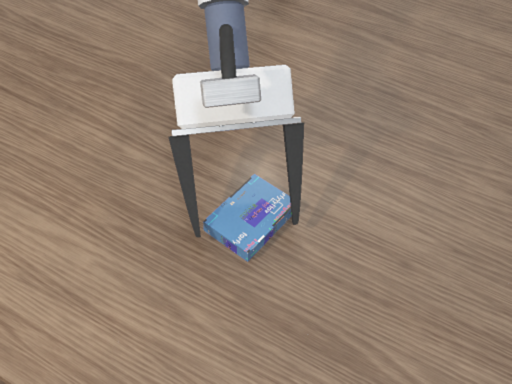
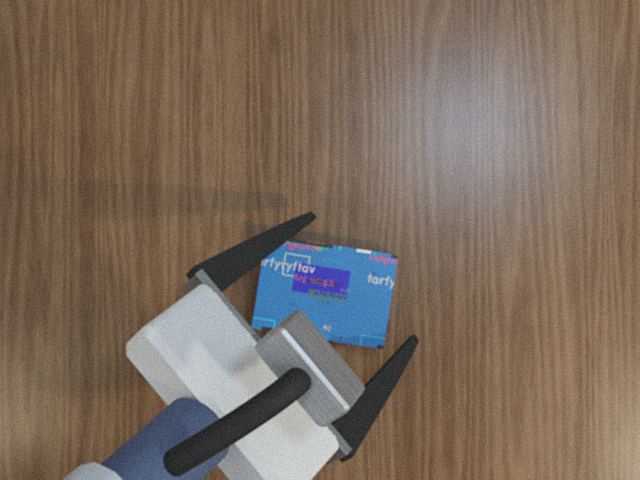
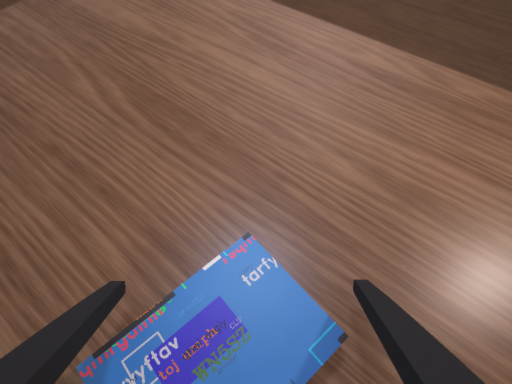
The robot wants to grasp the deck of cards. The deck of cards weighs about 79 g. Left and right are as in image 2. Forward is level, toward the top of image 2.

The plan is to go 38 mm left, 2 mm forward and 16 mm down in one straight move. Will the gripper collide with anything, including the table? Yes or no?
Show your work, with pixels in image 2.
Path of the gripper's tip: (363, 277) to (306, 274)
Height above the table: 20 mm to 3 mm
After 13 mm, a finger hits the deck of cards at (384, 341).
Answer: Yes
